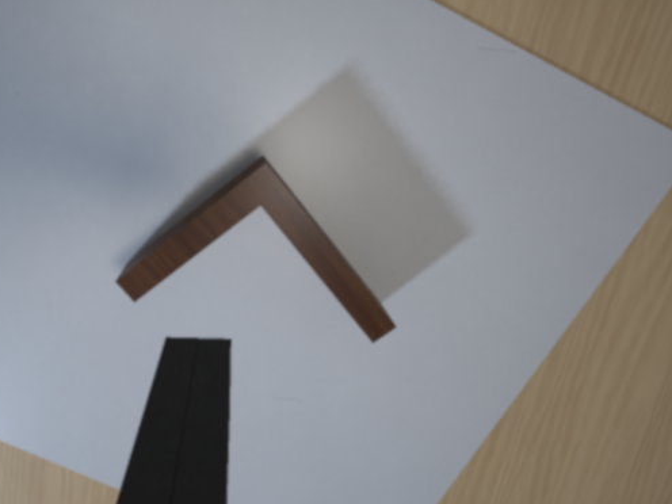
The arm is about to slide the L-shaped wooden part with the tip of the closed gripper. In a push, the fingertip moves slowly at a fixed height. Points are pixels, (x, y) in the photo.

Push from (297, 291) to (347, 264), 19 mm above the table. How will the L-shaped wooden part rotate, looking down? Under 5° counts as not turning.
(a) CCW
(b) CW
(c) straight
a

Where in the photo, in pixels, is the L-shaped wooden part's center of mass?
(262, 242)

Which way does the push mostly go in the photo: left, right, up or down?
right
